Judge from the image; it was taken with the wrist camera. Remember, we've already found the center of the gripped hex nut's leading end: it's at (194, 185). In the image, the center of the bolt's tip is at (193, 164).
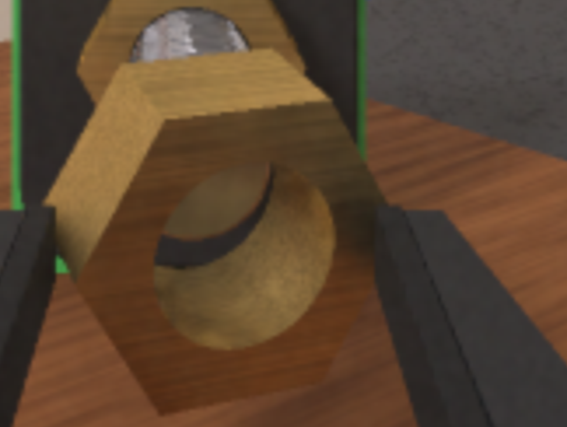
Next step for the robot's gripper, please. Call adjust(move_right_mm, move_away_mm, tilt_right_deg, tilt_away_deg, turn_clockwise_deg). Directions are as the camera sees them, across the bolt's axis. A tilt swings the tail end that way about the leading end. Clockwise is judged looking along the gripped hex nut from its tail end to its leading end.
adjust(0.0, 0.0, -18, -7, 0)
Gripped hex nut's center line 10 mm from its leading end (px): (231, 235)
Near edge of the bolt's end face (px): (191, 91)
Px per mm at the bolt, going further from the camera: 10.0
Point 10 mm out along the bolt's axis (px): (194, 201)
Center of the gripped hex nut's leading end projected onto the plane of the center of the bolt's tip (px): (193, 164)
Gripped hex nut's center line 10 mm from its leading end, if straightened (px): (195, 226)
